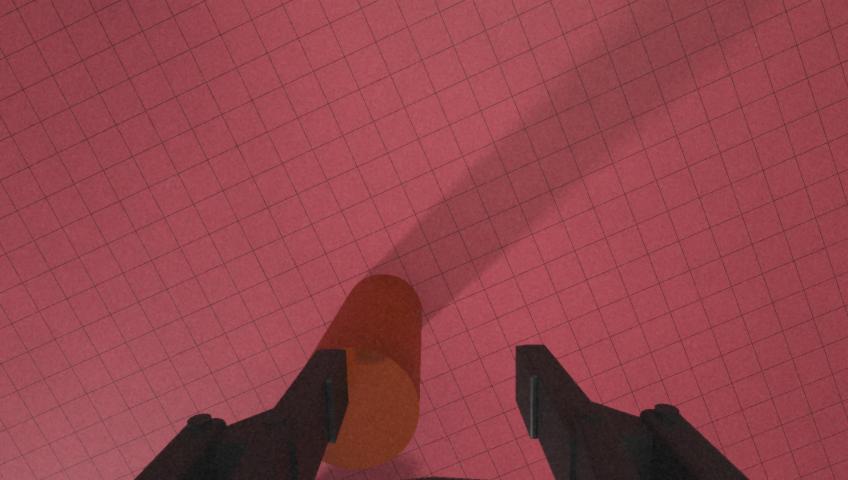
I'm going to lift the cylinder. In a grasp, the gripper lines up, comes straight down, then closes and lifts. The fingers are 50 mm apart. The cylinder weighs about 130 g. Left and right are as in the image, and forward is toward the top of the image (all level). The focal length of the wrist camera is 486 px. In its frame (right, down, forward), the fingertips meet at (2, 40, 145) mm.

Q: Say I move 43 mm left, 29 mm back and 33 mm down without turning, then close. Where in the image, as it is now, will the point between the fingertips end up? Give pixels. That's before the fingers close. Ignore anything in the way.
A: (315, 410)

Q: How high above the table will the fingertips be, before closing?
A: 79 mm

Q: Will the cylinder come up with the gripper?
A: No
